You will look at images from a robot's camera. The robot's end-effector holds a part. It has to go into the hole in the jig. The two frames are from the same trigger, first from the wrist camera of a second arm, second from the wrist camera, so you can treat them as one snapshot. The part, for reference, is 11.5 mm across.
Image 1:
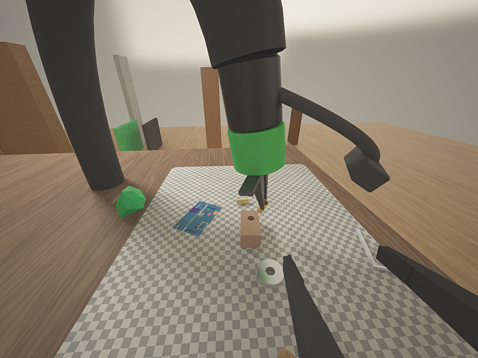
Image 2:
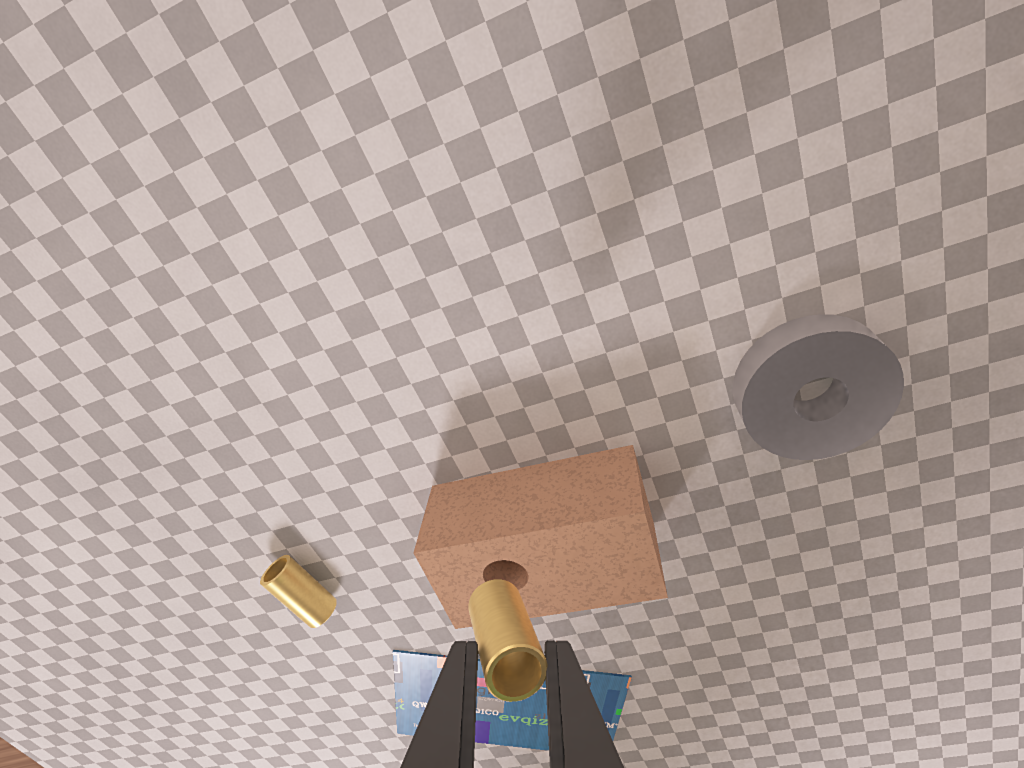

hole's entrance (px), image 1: [250, 218]
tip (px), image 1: [260, 210]
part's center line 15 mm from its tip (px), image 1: [263, 205]
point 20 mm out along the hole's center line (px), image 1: [251, 208]
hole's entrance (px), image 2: [505, 576]
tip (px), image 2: [495, 604]
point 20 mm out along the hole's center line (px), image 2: [498, 645]
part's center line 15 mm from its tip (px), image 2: [508, 646]
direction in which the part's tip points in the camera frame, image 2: [-0.20, -0.19, 0.96]
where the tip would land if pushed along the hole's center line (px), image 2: [502, 535]
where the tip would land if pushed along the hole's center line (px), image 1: [259, 219]
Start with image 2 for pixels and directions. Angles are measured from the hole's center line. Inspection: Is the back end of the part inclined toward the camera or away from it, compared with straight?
The back end is inclined 22° toward the camera.
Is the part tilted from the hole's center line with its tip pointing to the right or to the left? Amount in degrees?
13° left
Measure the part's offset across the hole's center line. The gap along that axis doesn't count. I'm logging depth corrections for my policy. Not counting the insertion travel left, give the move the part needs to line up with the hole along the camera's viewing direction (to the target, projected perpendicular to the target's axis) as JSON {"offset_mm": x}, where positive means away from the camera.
{"offset_mm": 14.2}
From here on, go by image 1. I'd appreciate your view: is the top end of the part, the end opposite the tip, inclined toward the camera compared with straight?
Yes
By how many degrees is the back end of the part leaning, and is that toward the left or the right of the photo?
16°, toward the right.
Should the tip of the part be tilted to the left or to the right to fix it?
The tip should be tilted to the right.
